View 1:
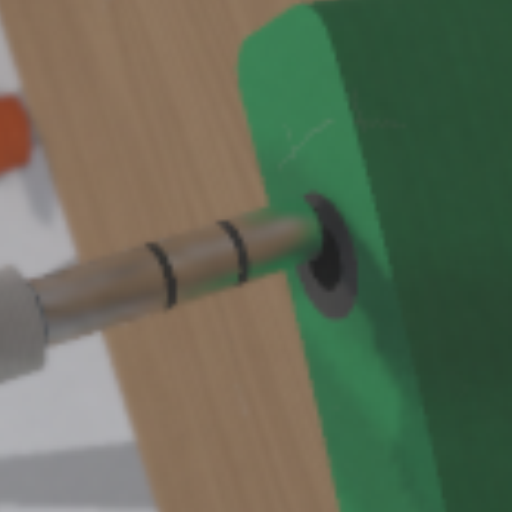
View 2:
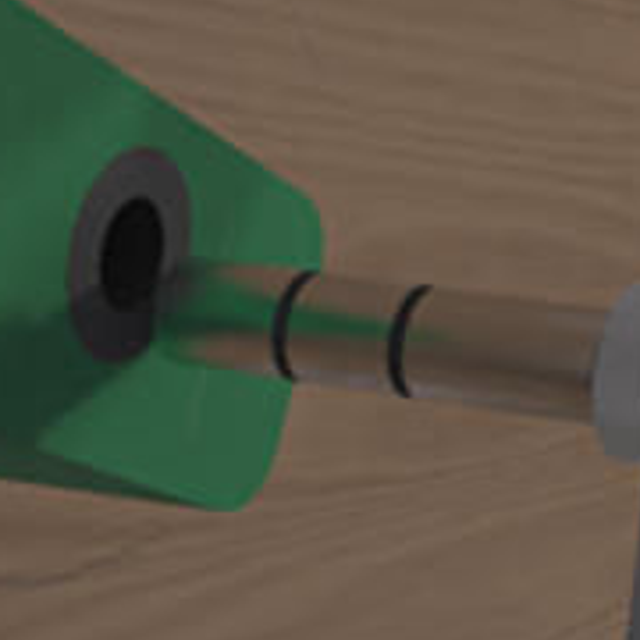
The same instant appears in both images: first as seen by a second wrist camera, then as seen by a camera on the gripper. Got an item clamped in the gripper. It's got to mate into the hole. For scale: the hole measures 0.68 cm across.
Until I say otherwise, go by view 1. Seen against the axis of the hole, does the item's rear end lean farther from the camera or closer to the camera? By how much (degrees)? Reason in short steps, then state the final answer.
Tip at (311, 225)
30 mm back along its center line: (23, 318)
If it were straight, that would be at (15, 295)
The difference has a component of 2.5 px closer to the camera
At about 3.03 px/mm, that's 2.5 / 3.03 = 0.8 mm
Its rear end leans asin(0.8 / 30) = 2° that way, so its tip points farther from the camera
Final answer: Closer, 2 degrees
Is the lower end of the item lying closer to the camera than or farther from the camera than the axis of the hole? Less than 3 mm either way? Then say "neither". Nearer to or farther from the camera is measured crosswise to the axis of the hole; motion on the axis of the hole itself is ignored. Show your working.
View 1: tip at (311, 225), hole at (323, 256)
View 2: tip at (172, 307), hole at (131, 253)
Let g be the gap along the axis, d the offset away from view 1's camera, and s the offset downward in view 1
s ≈ -3.2 mm
In view 1 it looks 0.4 mm out along the axis: 0.88 g + 0.47 d + 0.01 s = 0.4
In view 2 it looks 2.8 mm across the axis (down is positive): -0.97 d - 0.22 s = 2.8
Solving: g = 1.6 mm, d = -2.2 mm
Final answer: neither
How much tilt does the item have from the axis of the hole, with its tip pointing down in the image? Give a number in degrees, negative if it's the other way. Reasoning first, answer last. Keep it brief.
Tip at (311, 225)
30 mm back along its center line: (23, 318)
If it were straight, that would be at (15, 295)
The difference has a component of 23.9 px down in the image
At about 11.33 px/mm, that's 23.9 / 11.33 = 2.1 mm
Its rear end leans asin(2.1 / 30) = 4° that way, so its tip points up in the image
Final answer: -4
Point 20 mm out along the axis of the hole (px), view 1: (136, 303)
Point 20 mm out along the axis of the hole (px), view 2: (444, 290)
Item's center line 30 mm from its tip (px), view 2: (632, 370)
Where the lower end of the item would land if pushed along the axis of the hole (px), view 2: (147, 304)
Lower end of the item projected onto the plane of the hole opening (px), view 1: (326, 222)
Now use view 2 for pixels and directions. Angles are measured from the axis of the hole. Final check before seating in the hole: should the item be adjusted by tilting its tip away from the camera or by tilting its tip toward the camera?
It should be adjusted by tilting its tip 4° toward the camera.
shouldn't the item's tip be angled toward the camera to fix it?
yes
